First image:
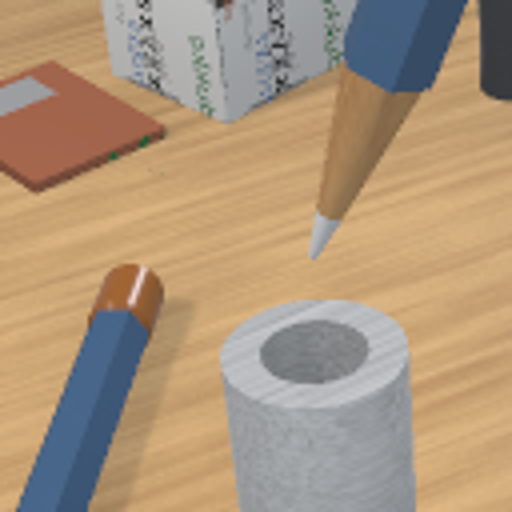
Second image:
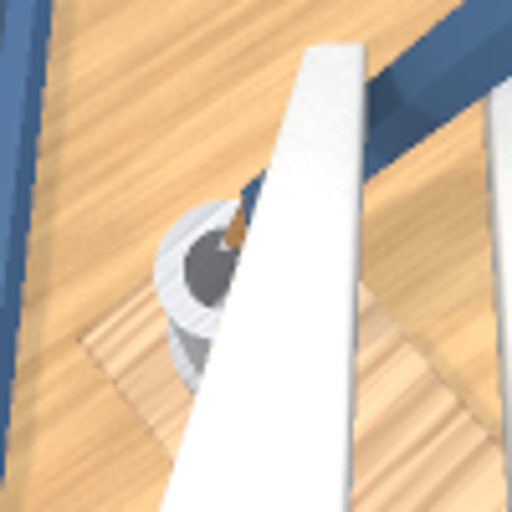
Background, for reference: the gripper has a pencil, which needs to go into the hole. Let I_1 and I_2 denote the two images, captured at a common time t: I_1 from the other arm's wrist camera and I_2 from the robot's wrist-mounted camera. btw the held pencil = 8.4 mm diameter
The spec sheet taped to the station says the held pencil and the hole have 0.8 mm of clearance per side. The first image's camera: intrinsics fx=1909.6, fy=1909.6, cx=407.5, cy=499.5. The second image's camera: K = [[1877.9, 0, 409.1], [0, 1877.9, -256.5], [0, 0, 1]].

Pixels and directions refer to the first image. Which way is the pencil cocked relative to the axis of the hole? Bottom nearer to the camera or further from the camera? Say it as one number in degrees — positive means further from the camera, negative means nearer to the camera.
+5

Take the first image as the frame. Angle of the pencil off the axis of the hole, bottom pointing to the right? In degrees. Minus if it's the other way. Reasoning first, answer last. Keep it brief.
Bottom at (312, 256)
20 mm back along its center line: (387, 64)
If it were straight, that would be at (295, 46)
The difference has a component of 90.3 px to the right
At about 12.33 px/mm, that's 90.3 / 12.33 = 7.3 mm
Its rear end leans asin(7.3 / 20) = 21° that way, so its bottom points to the left
Answer: -21
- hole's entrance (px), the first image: (314, 351)
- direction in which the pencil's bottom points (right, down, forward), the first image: [-0.33, 0.70, 0.64]
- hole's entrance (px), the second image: (224, 268)
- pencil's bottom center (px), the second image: (221, 247)
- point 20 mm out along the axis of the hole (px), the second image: (209, 224)
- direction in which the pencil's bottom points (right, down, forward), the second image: [-0.37, 0.45, 0.81]
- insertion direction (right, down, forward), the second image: [0.00, 0.49, 0.87]
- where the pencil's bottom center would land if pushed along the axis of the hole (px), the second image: (229, 269)
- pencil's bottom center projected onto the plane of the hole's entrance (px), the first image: (321, 352)

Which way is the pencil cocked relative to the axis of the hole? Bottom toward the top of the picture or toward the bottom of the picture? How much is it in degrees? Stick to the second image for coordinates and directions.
up, 1°
